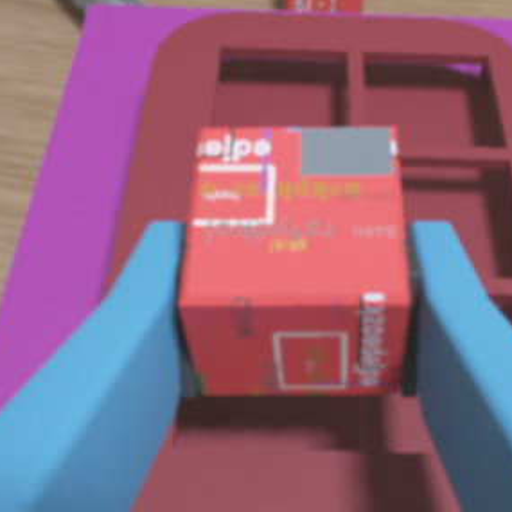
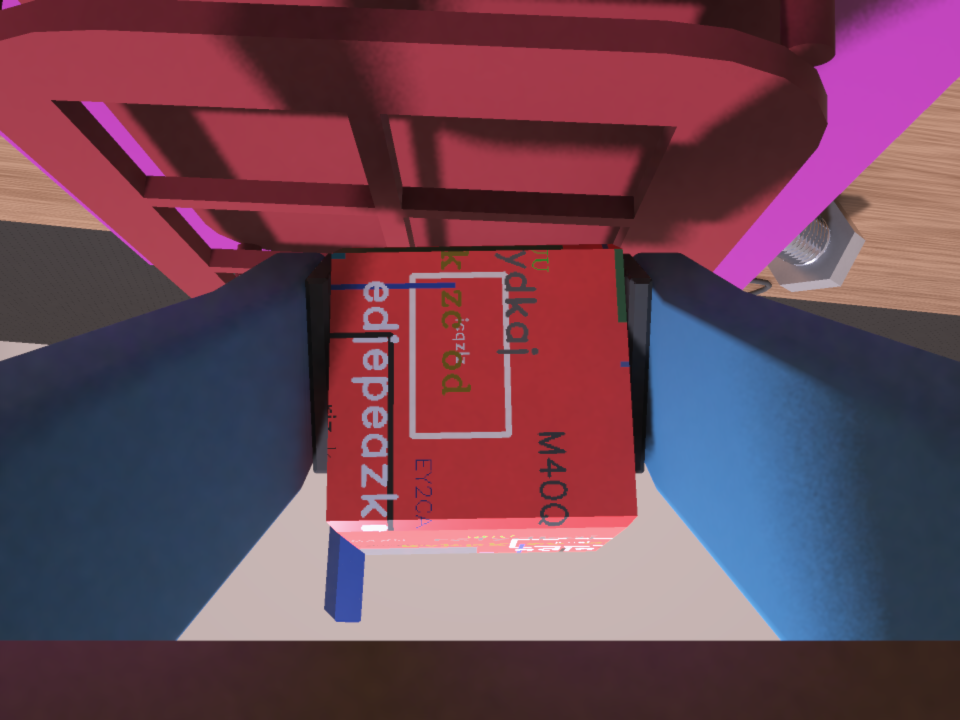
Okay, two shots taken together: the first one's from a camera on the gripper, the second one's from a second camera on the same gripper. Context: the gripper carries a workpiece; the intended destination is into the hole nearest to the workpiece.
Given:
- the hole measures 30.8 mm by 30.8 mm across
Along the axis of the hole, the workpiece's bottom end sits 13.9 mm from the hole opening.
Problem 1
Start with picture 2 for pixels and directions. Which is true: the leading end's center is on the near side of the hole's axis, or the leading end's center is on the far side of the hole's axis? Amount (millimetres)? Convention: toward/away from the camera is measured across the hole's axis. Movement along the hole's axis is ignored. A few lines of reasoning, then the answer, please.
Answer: Picture 2: leading end at [477, 289], hole at [522, 172]
Picture 1: leading end at [301, 308], hole at [271, 362]
Let g be the gap along the axis, d the offset away from picture 2's camera, and s the offset to the right in picture 2
s ≈ -4.7 mm
In picture 2 it looks 13.7 mm out along the axis: 0.94 g + 0.35 d + 0.01 s = 13.7
In picture 1 it looks 8.6 mm out along the axis: 0.5 g + 0.86 d + 0.01 s = 8.6
Solving: g = 13.9 mm, d = 2.0 mm
Answer: Far side, 2.0 mm
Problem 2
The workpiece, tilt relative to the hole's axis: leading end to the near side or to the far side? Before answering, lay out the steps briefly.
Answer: If it were straight, the workpiece would be seen about 76° from end-on
It's seen about 71° from end-on
Its rear end leans 76 - 71 = 5° to the near side, so its leading end points to the far side
Answer: Far side
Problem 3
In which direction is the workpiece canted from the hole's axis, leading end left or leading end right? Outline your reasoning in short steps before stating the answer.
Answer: Leading end at [477, 289]
20 mm back along its center line: [480, 458]
If it were straight, that would be at [469, 459]
The difference has a component of 11.0 px right
At about 8.83 px/mm, that's 11.0 / 8.83 = 1.2 mm
Its rear end leans asin(1.2 / 20) = 3° that way, so its leading end points left
Answer: Left
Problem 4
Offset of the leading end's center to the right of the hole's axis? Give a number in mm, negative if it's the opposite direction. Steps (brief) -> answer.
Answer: Leading end at [477, 289], hole at [522, 172]
Gap along the axis ≈ 13.9 mm
Pushed straight in, it lands at [482, 177]
Its miss has a component of 39.7 px left
Scale that way ≈ 8.41 px/mm
Offset = 39.7 / 8.41 = 4.7 mm
Answer: -4.7
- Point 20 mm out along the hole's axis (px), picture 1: [273, 296]
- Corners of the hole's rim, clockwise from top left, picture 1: [191, 285], [357, 290], [363, 451], [172, 447]
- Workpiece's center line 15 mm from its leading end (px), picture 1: [298, 259]
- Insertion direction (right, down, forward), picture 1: [-0.04, 0.74, 0.67]
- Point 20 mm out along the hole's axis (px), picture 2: [515, 338]
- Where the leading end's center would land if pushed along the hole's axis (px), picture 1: [298, 353]
